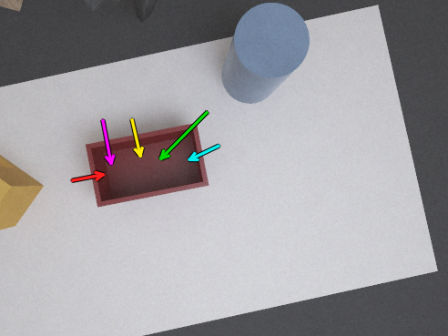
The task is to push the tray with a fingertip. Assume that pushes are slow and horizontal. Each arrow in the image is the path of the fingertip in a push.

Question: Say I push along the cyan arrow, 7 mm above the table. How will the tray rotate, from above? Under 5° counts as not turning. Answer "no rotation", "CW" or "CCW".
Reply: no rotation
